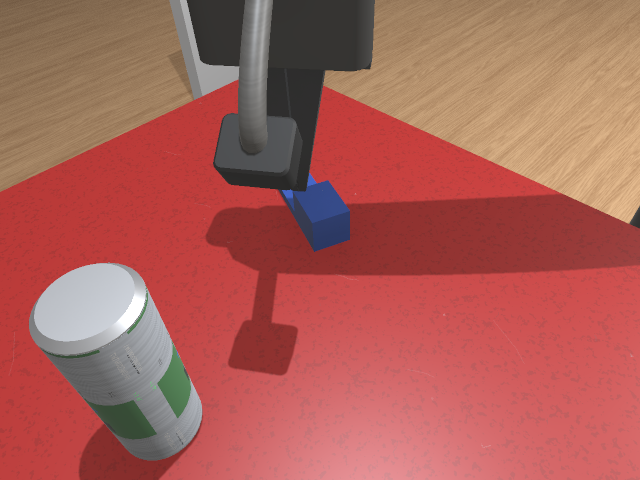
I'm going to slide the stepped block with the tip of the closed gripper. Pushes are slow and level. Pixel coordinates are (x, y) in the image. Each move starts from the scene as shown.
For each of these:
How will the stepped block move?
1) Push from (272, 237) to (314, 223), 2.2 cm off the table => It slides, and turns counterclockwise by about 15° (seen from above).
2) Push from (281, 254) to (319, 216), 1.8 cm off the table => It slides, and turns counterclockwise by about 20° (seen from above).
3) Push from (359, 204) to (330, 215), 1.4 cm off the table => It slides, and turns clockwise by about 15° (seen from above).
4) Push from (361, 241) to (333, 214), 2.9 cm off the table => It slides along with almost no turn.
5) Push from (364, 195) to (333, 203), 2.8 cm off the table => It slides, and turns clockwise by about 10° (seen from above).
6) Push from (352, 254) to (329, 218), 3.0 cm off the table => It slides along with almost no turn.
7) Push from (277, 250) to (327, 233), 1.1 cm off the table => It slides, and turns counterclockwise by about 20° (seen from above).
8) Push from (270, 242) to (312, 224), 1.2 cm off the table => It slides, and turns counterclockwise by about 15° (seen from above).
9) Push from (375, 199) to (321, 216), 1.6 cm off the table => It slides, and turns clockwise by about 20° (seen from above).
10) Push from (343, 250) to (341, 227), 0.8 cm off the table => It slides, and turns counterclockwise by about 10° (seen from above).
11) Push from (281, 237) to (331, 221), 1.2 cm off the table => It slides, and turns counterclockwise by about 30° (seen from above).
